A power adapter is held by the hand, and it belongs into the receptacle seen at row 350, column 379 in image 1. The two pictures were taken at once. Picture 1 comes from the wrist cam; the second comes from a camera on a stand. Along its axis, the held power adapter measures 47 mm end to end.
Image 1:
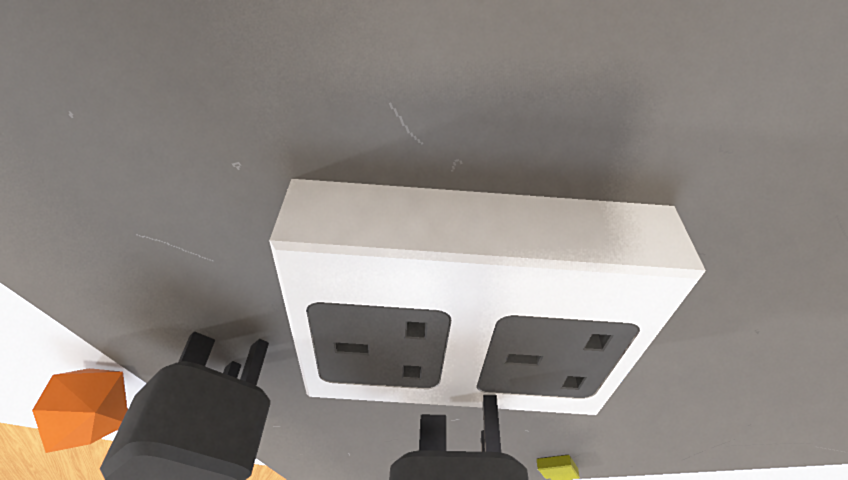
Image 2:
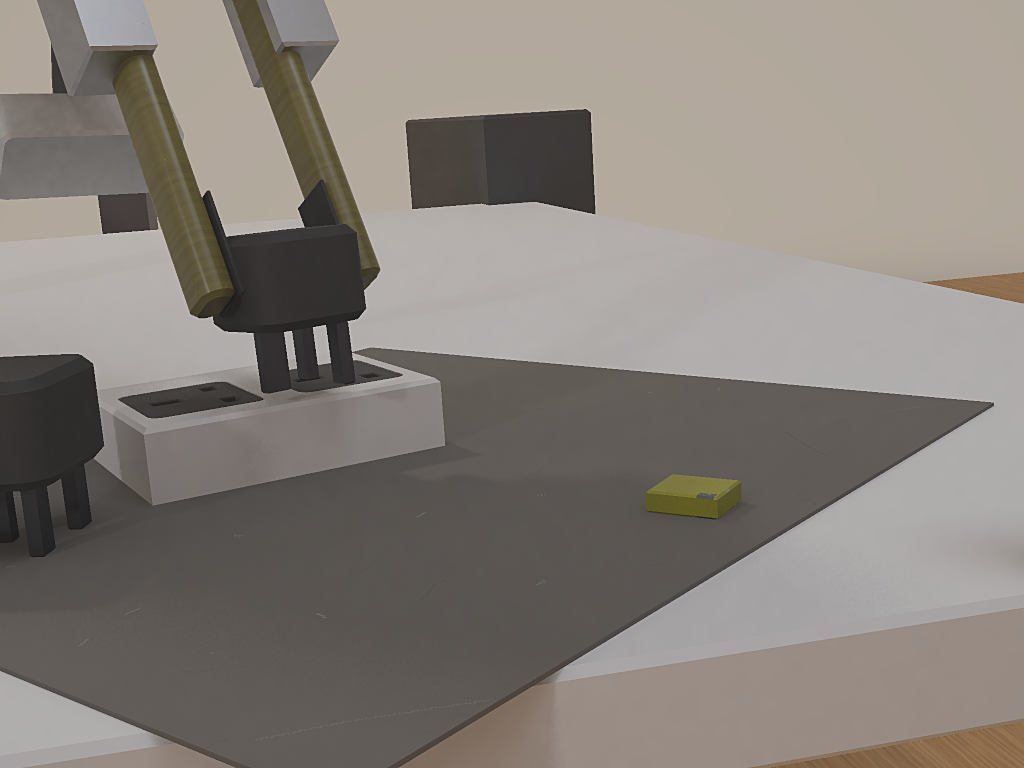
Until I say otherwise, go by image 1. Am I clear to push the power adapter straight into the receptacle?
Not yet. Tilt the power adapter's back end 4.0 deg away from the camera, pivoting on its tip. Twist it 6.9 deg clockwise, as seen from its back end. Shift the power adapter 23.6 mm left and 30.5 mm towards the camera. Then slide it straight in.
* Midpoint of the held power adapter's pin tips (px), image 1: (457, 417)
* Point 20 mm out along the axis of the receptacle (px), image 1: (371, 422)
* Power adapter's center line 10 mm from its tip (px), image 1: (457, 448)
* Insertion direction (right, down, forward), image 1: [0.04, -0.72, 0.69]
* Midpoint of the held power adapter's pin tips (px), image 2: (299, 386)
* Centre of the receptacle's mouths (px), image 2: (190, 398)
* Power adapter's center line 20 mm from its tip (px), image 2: (290, 320)
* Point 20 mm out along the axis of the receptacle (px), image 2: (182, 335)
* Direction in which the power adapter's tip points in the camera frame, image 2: [0.11, 0.98, 0.16]
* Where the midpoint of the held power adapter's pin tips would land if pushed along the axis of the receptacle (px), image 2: (300, 400)
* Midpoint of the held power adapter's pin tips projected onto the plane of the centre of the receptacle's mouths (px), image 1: (457, 404)
